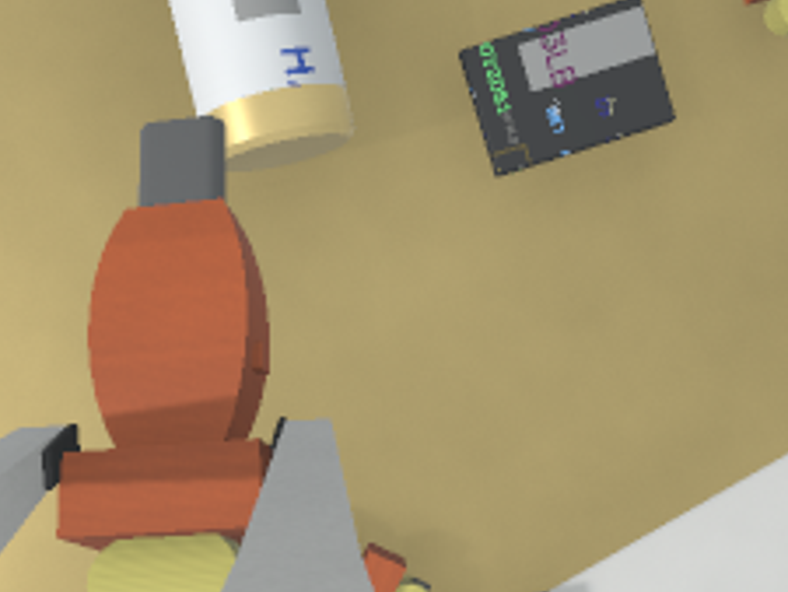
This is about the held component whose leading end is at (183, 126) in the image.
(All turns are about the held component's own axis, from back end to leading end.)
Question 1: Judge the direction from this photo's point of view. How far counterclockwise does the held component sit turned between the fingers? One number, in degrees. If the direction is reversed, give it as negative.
+10
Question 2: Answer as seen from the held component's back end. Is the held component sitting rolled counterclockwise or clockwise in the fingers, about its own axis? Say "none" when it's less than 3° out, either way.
Counterclockwise
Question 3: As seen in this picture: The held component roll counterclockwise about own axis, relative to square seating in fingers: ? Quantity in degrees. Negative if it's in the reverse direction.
+10
